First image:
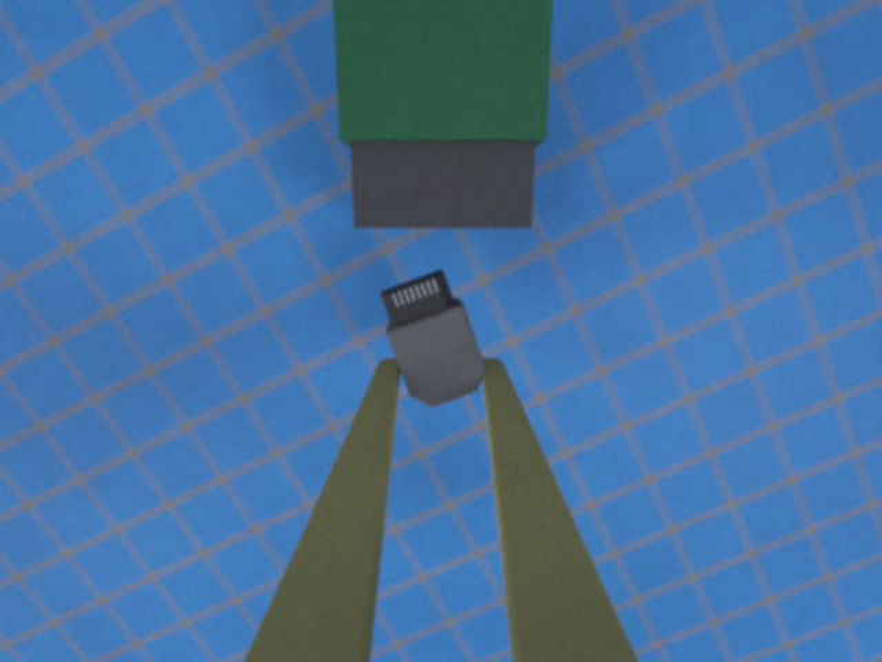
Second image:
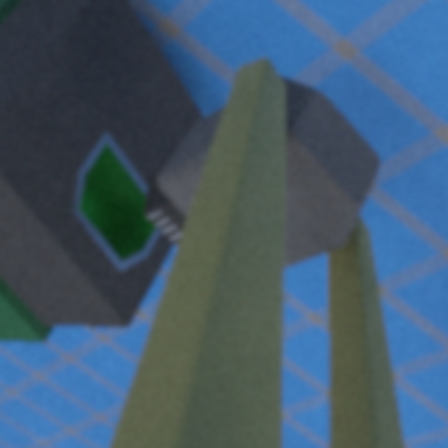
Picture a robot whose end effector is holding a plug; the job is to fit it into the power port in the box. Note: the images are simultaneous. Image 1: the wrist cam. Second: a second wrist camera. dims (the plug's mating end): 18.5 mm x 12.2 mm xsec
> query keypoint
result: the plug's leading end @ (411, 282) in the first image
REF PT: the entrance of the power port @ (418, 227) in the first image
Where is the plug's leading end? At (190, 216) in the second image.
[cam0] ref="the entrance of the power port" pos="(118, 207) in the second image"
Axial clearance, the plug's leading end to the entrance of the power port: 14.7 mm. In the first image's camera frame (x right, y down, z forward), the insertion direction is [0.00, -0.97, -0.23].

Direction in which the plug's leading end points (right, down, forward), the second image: [-0.66, 0.36, 0.65]
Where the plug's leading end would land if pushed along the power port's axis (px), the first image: (410, 227)

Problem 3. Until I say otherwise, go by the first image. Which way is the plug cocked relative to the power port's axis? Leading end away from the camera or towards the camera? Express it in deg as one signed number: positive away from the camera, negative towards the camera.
0
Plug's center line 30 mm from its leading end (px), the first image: (447, 379)

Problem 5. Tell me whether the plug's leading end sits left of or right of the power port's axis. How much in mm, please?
Left, 1.9 mm
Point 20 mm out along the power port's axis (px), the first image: (418, 300)
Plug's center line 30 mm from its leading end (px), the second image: (316, 156)

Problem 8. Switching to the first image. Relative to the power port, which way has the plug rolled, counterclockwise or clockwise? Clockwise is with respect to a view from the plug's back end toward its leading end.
Clockwise

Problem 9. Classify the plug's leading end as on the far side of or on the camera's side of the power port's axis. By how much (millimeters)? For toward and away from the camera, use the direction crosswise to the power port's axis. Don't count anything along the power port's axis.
Camera's side, 0.8 mm
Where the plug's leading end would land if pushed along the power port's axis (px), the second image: (121, 219)
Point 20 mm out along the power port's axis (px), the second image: (213, 202)

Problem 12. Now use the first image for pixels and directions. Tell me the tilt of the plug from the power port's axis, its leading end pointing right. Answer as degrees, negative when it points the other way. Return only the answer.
-19

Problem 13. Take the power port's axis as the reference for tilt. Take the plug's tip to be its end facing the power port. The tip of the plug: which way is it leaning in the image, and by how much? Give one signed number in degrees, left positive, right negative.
19°

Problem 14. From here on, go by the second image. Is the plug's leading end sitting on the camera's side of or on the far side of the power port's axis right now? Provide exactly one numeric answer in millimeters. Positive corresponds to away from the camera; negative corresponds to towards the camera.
0.7
